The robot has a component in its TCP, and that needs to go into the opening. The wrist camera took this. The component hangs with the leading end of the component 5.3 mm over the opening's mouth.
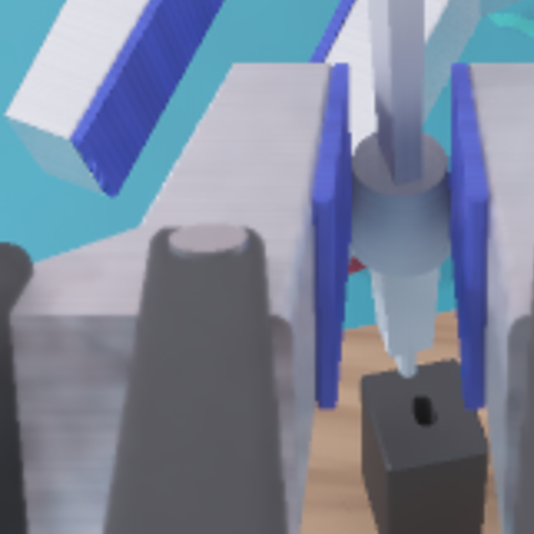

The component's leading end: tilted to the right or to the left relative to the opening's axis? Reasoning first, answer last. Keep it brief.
Leading end at (405, 364)
30 mm back along its center line: (399, 151)
If it were straight, that would be at (410, 150)
The difference has a component of 11.2 px to the left
At about 11.07 px/mm, that's 11.2 / 11.07 = 1.0 mm
Its top leans asin(1.0 / 30) = 2° that way, so its leading end points to the right
So: Right
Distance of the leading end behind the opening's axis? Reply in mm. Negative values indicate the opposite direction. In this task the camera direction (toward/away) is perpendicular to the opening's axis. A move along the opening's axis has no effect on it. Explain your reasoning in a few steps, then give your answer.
Leading end at (405, 364), opening at (423, 410)
Gap along the axis ≈ 5.3 mm
Pushed straight in, it lands at (404, 397)
Its miss has a component of 13.0 px away from the viewer
Scale that way ≈ 7.56 px/mm
Offset = 13.0 / 7.56 = 1.7 mm
So: 1.7
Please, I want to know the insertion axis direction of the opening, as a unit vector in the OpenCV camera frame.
[-0.01, 0.75, 0.67]
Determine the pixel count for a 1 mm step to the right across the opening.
9.5
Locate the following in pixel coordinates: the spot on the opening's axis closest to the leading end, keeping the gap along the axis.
(425, 378)
